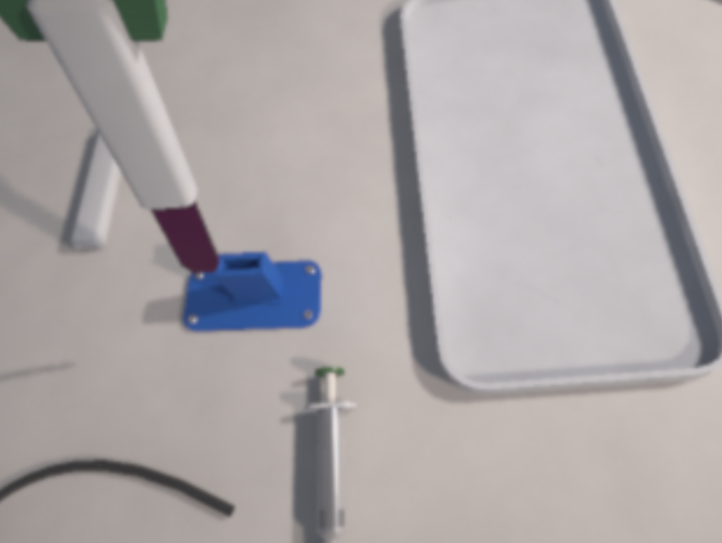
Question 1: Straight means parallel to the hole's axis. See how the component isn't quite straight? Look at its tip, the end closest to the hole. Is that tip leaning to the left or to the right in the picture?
Left

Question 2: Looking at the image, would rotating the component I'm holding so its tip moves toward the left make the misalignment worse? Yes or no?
Yes

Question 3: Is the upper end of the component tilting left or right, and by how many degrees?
Right, 8 degrees

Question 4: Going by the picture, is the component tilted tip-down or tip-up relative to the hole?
tip-down

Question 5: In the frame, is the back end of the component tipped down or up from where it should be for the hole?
up

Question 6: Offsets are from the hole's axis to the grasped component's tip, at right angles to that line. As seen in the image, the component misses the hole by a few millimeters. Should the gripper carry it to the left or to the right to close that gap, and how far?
To the right, 3 mm

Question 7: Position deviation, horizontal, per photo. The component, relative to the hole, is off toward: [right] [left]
Left

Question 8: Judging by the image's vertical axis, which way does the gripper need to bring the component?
Up

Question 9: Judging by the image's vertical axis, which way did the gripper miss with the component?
Down

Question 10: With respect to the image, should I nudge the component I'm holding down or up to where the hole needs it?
up
